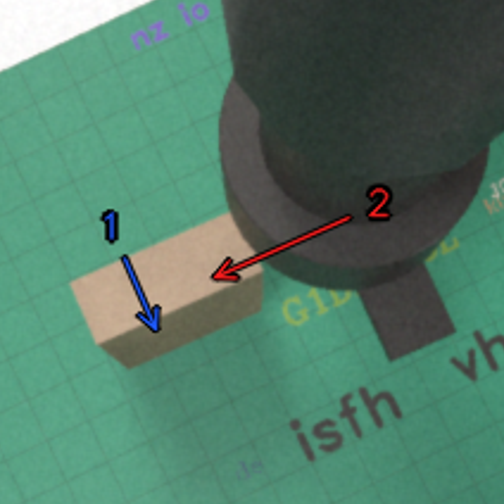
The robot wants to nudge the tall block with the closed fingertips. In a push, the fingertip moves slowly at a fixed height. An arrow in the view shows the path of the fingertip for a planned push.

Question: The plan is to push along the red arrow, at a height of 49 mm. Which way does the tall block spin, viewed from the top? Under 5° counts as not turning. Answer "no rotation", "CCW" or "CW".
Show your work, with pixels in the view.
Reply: The push goes from [349, 217] to [215, 277].
In the view, it goes mostly left.
The center of mass is at [176, 298]. Projected to the push's height, it's at [174, 294].
The push's line passes through the center of mass.
Pushing left, through the center of mass, slides it with almost no turn.
Answer: no rotation
